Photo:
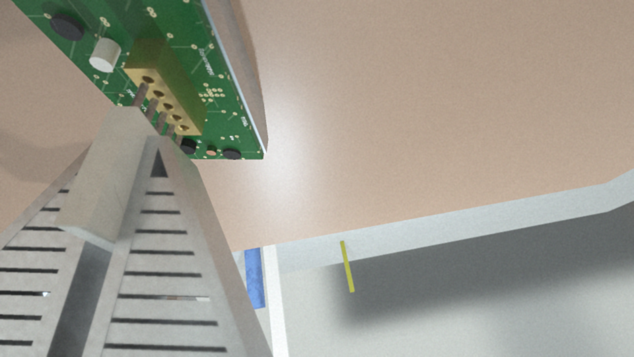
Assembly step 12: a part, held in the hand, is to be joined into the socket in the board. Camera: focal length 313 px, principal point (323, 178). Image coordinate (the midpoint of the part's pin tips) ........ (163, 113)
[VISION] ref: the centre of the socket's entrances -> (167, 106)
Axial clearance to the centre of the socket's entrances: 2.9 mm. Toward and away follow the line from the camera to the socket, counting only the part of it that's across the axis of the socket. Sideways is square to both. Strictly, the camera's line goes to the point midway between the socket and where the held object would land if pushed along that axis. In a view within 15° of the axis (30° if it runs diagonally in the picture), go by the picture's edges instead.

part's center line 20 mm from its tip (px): (139, 178)
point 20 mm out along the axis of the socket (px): (148, 171)
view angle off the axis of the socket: 57 deg
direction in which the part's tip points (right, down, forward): [0.04, -0.87, 0.49]
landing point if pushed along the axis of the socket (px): (166, 104)
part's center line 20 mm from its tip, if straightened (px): (142, 180)
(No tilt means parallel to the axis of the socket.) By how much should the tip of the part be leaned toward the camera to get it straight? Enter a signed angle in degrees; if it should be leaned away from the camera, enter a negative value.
3°
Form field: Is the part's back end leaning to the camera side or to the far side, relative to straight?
The back end leans 3° to the camera side.
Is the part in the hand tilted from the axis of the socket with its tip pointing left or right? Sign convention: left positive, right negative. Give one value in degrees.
-2
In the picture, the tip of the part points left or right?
right
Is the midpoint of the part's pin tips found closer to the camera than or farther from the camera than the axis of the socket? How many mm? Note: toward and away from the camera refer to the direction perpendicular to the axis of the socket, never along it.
0.7 mm closer
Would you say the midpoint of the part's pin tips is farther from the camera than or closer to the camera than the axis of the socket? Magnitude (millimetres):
0.7 mm closer
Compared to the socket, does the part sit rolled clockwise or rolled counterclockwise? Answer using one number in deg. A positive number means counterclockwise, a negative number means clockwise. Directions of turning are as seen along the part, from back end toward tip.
-2
